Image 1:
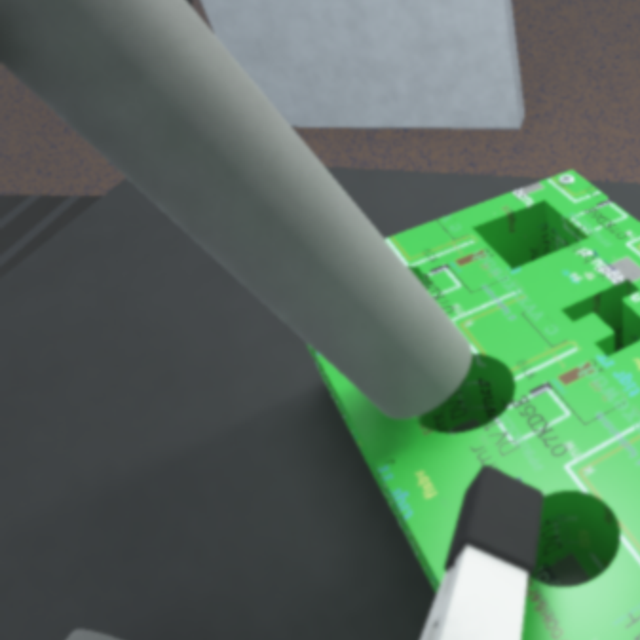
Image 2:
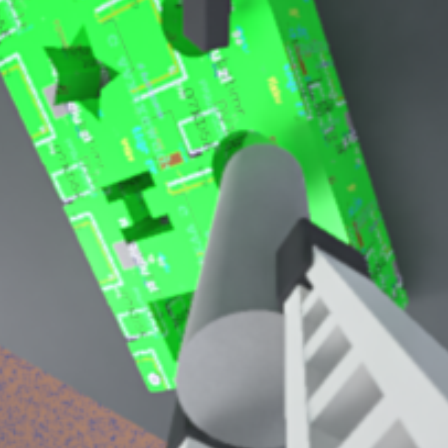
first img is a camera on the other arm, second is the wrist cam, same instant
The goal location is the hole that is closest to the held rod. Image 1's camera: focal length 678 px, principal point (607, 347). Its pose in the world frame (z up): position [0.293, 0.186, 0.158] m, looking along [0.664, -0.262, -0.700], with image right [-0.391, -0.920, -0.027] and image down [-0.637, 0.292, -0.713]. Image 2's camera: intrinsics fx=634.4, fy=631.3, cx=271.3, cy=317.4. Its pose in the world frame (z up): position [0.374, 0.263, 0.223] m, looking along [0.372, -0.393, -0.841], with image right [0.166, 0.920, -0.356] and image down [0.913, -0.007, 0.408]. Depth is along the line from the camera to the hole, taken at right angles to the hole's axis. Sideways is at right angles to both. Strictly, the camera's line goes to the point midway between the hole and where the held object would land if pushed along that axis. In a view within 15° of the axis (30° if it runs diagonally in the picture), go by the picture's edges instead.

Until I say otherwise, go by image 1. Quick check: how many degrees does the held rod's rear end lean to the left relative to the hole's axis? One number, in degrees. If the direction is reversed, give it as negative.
21
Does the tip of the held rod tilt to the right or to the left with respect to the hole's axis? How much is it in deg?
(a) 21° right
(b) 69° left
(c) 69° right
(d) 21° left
a
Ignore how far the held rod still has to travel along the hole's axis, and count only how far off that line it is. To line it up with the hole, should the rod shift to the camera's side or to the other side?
the camera's side
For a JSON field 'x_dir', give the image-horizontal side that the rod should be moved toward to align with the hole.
right
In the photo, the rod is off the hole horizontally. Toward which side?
The left side
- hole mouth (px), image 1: (462, 390)
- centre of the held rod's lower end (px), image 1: (424, 373)
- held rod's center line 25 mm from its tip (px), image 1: (353, 299)
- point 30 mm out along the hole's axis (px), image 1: (435, 290)
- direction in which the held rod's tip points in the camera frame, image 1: [0.38, 0.62, 0.68]
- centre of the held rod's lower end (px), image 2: (263, 184)
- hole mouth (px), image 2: (247, 170)
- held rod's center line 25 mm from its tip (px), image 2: (262, 210)
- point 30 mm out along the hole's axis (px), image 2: (204, 194)
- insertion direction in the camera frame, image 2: [0.36, -0.41, 0.84]
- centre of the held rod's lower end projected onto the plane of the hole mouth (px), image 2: (269, 180)
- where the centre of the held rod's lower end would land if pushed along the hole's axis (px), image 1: (429, 388)
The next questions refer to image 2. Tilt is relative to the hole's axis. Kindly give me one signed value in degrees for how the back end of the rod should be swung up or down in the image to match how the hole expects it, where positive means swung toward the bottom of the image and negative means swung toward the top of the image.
-12°
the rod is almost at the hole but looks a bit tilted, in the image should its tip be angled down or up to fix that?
its tip should be angled down.
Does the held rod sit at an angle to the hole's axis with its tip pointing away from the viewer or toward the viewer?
away
